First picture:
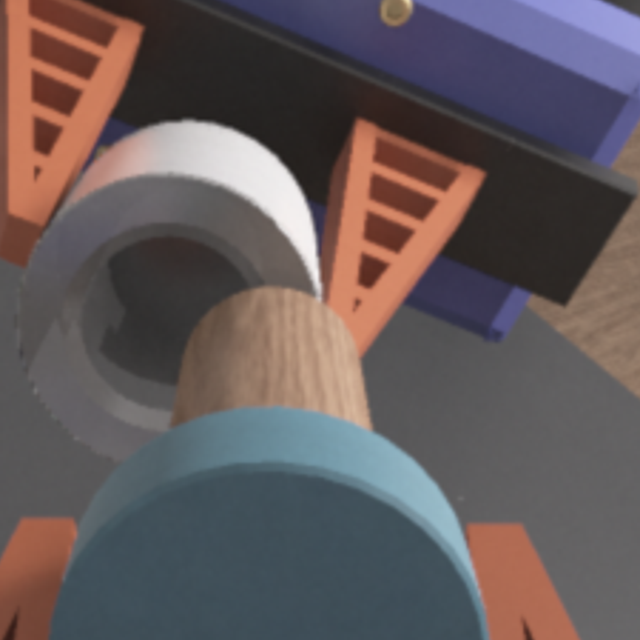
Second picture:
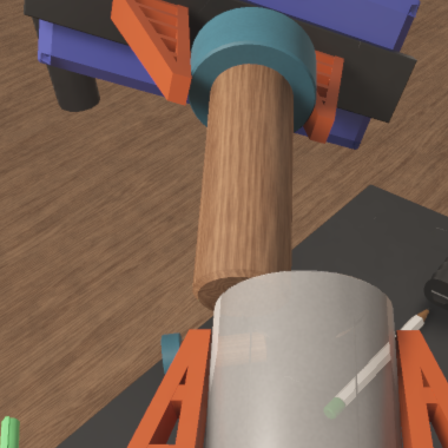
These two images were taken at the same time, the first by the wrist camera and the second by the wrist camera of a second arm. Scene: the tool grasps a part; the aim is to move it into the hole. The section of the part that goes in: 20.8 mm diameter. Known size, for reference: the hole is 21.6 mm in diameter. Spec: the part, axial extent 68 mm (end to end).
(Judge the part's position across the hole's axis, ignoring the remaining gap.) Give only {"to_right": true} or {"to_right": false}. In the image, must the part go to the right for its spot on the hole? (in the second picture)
{"to_right": true}

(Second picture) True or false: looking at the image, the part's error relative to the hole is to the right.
False
